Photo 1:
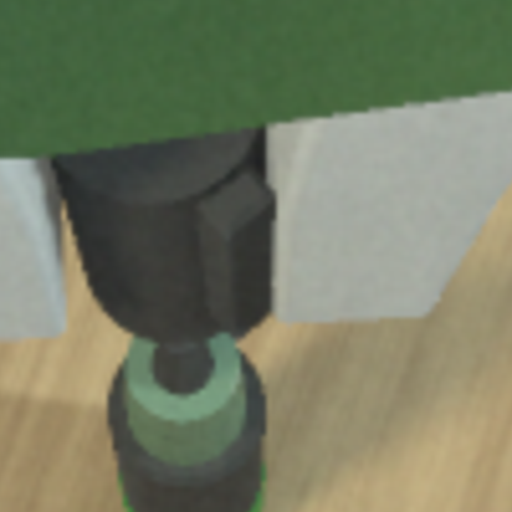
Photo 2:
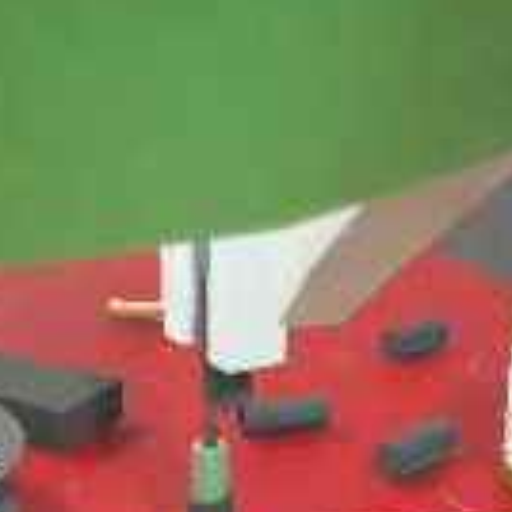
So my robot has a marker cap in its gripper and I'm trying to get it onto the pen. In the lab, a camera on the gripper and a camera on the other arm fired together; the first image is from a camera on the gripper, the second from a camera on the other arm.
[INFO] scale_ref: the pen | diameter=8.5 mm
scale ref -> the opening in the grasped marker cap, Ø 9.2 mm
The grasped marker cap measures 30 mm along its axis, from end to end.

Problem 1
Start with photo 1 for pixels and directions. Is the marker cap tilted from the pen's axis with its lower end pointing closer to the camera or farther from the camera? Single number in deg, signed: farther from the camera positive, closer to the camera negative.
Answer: 0

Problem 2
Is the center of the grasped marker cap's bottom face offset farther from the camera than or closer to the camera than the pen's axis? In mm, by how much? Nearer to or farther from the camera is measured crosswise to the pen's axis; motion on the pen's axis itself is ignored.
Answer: Farther, 4.5 mm
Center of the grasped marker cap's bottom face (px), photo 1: (176, 254)
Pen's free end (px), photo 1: (180, 333)
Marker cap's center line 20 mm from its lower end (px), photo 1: (159, 154)
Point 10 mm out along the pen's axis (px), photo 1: (176, 291)
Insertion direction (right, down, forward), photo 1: [0.01, 0.38, 0.93]
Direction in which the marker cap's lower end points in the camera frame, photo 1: [0.04, 0.37, 0.93]
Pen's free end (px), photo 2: (210, 413)
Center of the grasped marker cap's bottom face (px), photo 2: (227, 400)
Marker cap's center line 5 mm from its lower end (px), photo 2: (227, 380)
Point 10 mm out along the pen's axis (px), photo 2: (210, 373)
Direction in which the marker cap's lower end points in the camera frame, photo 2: [0.05, 0.98, 0.18]
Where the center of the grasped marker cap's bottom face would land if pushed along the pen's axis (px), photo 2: (227, 409)
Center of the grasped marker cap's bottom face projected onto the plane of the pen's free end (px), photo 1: (177, 264)
